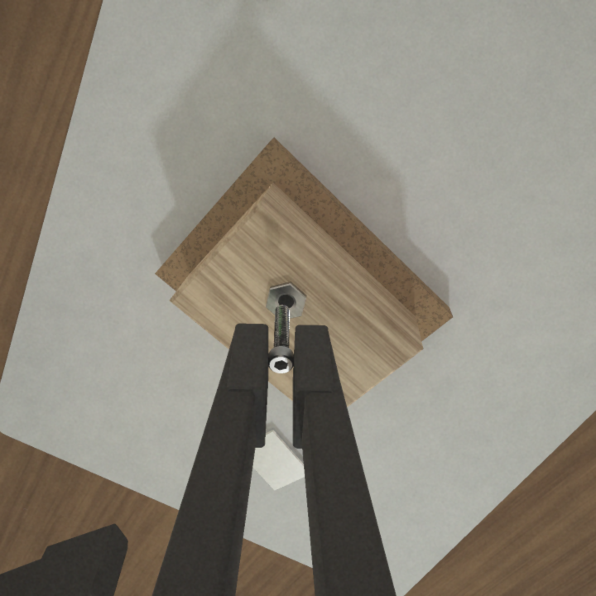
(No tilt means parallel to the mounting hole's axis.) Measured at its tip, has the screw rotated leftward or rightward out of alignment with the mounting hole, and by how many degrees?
Leftward, 9°
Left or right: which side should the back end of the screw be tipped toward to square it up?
Left
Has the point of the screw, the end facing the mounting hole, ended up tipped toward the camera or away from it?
Toward the camera
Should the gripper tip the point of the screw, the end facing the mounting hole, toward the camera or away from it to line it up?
Away from it
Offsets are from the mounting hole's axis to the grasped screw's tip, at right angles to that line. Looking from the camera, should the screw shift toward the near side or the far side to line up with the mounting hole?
Far side
